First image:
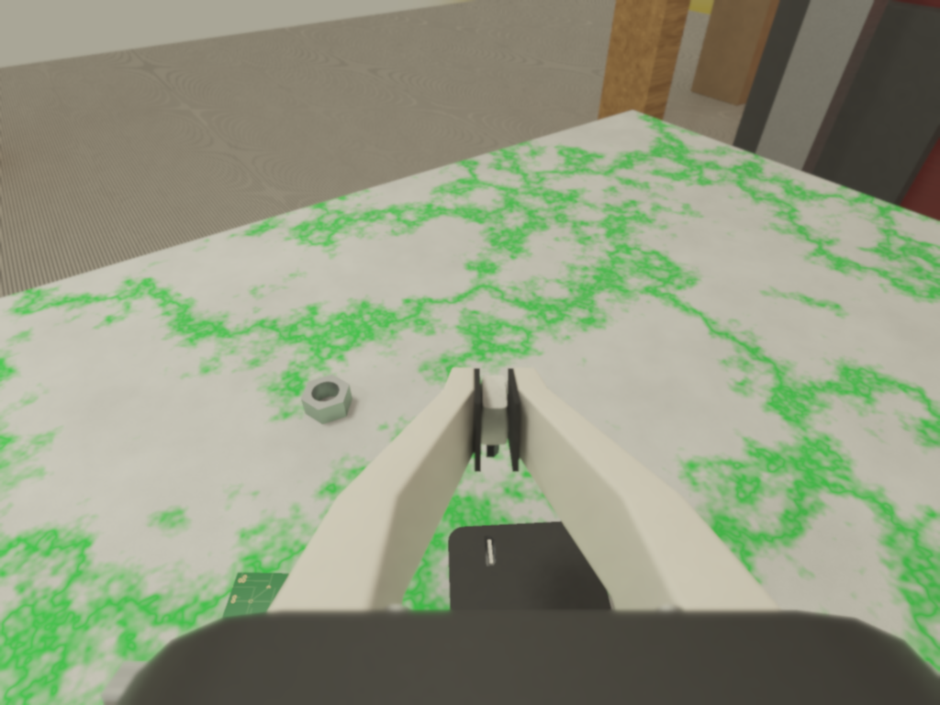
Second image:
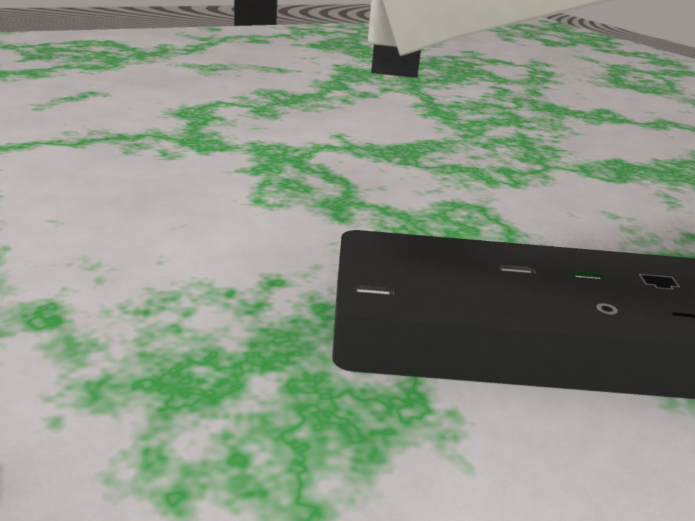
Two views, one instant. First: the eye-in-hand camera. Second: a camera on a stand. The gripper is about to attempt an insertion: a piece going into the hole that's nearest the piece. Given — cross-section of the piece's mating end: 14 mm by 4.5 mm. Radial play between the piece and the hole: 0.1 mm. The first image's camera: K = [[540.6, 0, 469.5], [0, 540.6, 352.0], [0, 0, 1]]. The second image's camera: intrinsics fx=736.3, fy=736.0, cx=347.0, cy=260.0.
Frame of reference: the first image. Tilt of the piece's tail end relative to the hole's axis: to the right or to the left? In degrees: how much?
0°
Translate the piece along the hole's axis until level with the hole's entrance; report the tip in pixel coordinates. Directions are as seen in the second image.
(369, 291)
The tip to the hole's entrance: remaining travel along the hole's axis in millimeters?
76.0 mm
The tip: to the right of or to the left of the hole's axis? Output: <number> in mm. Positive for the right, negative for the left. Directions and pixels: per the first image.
-1.4
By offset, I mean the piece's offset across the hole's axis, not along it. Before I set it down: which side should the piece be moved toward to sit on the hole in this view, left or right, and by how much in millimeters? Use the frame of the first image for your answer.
Right, 1.4 millimeters
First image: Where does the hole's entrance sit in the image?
(490, 550)
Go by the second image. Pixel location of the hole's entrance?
(373, 289)
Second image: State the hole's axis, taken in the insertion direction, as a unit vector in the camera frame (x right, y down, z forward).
[-0.08, 0.88, 0.47]
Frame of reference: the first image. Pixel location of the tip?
(492, 441)
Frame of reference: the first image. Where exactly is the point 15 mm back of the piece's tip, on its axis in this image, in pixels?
(493, 413)
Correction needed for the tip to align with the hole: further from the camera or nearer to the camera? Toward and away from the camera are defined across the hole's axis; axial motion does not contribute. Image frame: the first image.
nearer
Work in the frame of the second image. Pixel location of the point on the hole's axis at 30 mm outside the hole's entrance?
(382, 211)
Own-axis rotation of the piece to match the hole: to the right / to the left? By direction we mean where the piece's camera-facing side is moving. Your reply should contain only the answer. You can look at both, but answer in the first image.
right
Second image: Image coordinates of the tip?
(394, 74)
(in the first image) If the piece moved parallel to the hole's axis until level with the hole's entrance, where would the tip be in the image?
(487, 547)
